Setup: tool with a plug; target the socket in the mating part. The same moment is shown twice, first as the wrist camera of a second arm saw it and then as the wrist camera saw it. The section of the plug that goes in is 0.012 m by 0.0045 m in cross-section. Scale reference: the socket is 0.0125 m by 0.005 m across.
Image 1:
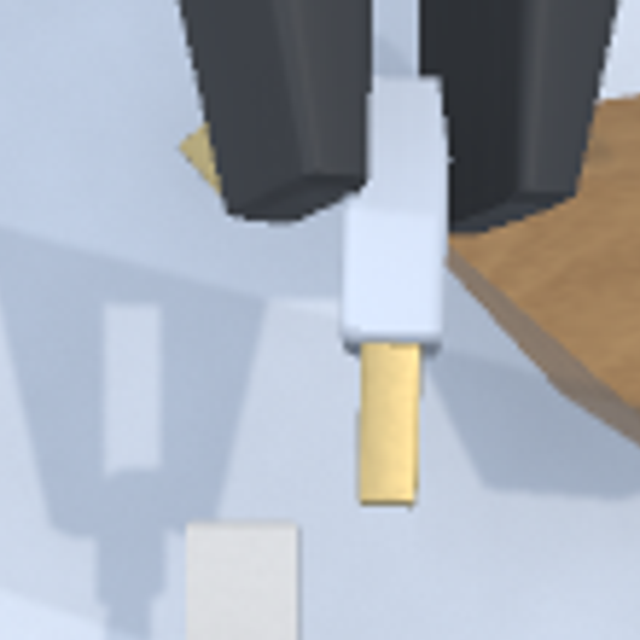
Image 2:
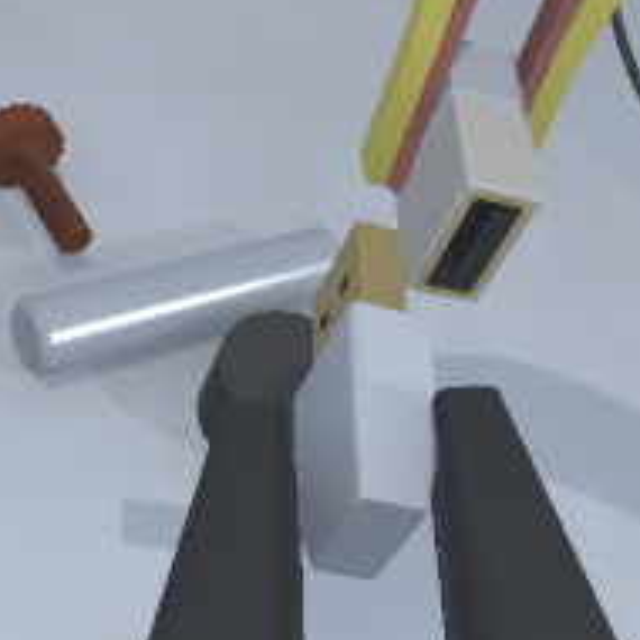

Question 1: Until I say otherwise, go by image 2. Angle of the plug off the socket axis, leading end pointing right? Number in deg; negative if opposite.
+1

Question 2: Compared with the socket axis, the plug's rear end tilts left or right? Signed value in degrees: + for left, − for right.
+1

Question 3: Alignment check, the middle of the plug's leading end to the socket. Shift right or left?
Right

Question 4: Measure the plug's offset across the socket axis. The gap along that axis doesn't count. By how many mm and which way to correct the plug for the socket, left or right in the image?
12 mm right

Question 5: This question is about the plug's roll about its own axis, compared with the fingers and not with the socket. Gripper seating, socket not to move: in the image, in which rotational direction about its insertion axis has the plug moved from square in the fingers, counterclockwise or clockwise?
Clockwise

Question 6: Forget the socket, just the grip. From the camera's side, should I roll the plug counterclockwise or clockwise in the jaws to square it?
counterclockwise

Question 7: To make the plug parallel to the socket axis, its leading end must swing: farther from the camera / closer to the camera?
Closer

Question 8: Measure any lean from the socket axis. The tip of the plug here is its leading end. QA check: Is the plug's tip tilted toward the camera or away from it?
The tip is tilted 2° away from the camera.

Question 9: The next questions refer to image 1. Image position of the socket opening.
(244, 524)

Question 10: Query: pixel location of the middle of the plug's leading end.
(387, 505)

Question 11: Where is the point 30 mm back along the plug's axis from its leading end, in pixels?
(399, 112)

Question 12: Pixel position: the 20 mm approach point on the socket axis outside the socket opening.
(244, 257)

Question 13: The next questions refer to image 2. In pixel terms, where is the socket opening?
(472, 247)

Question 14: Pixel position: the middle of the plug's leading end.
(354, 266)

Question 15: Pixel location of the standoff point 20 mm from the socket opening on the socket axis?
(498, 412)

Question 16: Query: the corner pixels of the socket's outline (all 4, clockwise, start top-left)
(475, 197), (524, 208), (469, 293), (423, 284)

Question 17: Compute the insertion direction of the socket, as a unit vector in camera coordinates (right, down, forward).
[0.00, -0.79, 0.61]

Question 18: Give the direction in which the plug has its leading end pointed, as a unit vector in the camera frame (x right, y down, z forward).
[0.02, -0.77, 0.64]

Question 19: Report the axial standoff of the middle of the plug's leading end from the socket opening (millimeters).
2 mm

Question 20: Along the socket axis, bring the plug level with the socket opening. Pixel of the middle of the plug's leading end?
(354, 254)

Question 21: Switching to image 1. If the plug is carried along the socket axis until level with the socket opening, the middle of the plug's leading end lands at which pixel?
(387, 526)
